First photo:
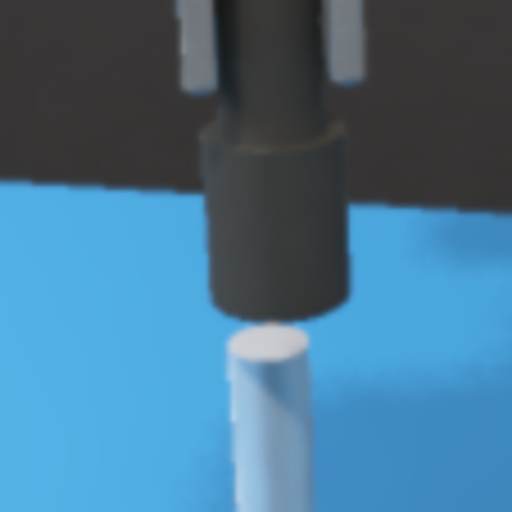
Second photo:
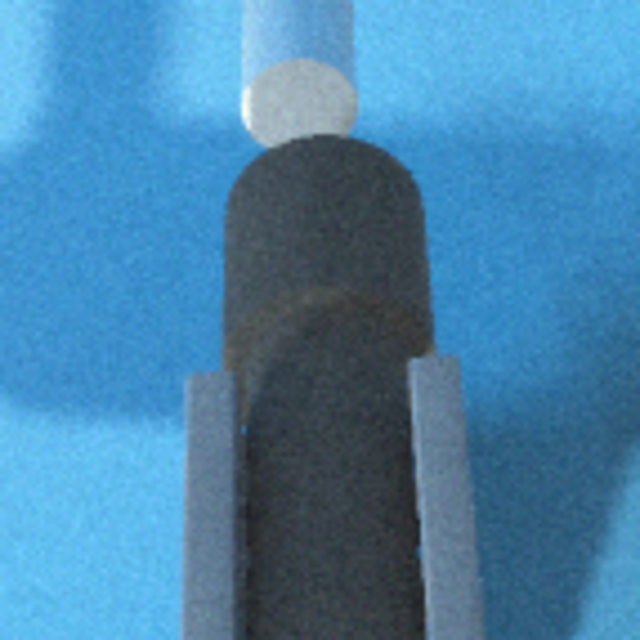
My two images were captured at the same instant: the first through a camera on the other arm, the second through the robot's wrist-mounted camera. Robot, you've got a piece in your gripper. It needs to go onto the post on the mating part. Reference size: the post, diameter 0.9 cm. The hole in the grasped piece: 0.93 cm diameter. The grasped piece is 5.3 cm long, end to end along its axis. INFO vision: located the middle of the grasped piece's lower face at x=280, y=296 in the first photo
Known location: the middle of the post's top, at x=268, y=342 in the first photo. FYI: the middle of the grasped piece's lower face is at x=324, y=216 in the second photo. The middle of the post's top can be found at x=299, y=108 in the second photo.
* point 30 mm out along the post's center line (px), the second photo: x=304, y=361
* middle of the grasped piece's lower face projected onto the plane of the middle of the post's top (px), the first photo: x=283, y=360
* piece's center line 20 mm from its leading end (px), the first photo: x=272, y=119
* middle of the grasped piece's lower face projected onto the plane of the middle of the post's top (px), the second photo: x=322, y=157
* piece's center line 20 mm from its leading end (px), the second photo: x=329, y=383
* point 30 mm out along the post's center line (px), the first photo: x=255, y=87
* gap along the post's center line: 8 mm
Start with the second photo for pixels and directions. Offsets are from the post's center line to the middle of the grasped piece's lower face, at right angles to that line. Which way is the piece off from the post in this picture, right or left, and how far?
Right, 2 mm
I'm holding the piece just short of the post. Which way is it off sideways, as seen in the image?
Right.
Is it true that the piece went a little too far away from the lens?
Yes
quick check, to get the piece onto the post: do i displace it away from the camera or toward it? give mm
toward the camera, 5 mm
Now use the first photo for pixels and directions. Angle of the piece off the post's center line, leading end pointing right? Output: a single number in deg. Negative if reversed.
0.1
